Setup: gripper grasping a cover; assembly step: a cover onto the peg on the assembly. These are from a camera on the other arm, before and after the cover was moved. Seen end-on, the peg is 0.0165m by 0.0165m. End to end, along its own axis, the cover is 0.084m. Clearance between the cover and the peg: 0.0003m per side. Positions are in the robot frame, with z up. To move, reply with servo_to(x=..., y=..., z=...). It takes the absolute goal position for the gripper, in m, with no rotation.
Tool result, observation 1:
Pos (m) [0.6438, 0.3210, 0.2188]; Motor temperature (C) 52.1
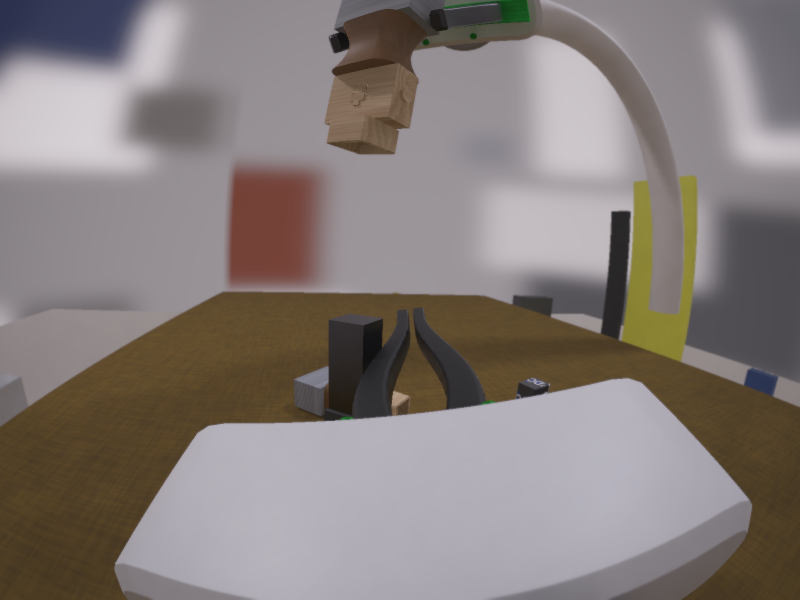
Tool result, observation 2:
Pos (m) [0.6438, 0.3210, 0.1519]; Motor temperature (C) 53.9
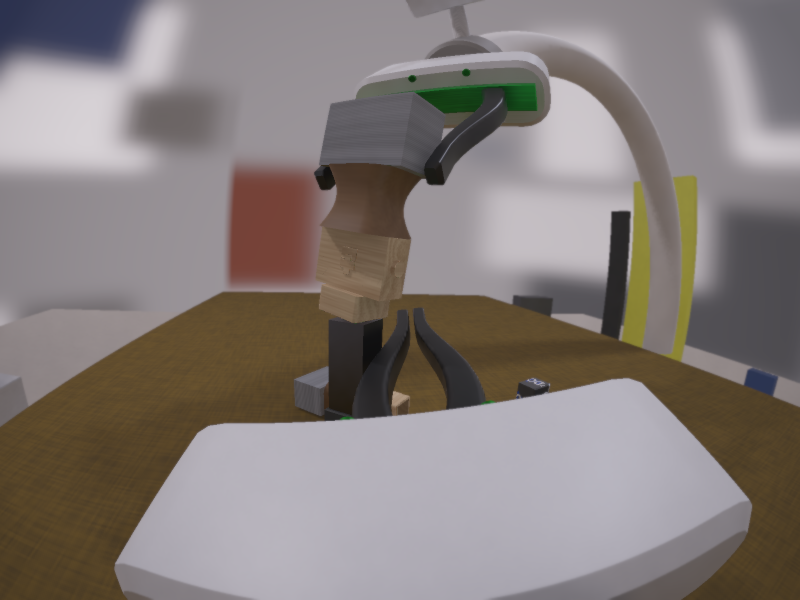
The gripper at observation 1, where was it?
[0.6438, 0.3210, 0.2188]
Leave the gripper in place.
servo_to(x=0.6438, y=0.3210, z=0.1519)
